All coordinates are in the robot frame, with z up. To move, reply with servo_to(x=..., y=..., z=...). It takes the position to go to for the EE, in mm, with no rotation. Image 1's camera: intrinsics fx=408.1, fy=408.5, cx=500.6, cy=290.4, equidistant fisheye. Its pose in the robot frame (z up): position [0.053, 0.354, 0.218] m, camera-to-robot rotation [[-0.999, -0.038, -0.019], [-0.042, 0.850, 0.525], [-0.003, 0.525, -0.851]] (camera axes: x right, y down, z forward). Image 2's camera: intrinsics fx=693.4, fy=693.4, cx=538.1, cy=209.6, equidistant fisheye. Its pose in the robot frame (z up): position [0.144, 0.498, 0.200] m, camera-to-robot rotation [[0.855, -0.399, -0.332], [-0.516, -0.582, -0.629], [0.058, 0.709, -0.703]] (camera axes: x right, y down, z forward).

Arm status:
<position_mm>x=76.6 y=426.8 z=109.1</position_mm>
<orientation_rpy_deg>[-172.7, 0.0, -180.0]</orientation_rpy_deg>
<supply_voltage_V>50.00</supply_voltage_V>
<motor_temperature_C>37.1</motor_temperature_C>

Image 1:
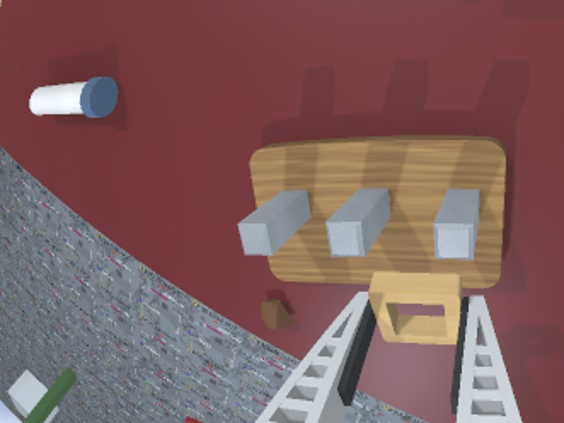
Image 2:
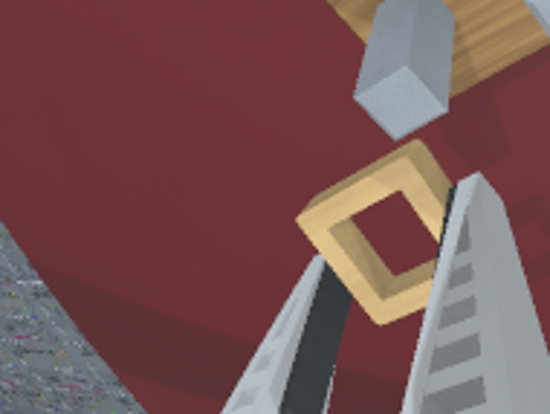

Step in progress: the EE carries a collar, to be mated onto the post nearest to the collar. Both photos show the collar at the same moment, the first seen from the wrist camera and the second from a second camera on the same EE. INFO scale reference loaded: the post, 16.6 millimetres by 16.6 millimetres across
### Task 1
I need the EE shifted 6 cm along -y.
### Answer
servo_to(x=76.6, y=366.8, z=109.1)

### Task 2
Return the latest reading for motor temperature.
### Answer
37.1 C

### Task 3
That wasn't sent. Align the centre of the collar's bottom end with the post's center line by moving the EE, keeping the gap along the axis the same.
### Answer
servo_to(x=70.5, y=426.3, z=109.1)
